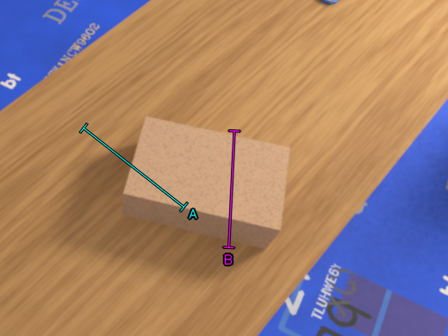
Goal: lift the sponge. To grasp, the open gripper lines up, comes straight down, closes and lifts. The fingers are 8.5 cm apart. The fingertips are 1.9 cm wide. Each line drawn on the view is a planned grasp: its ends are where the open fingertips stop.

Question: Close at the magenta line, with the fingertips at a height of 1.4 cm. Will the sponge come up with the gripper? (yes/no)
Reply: yes
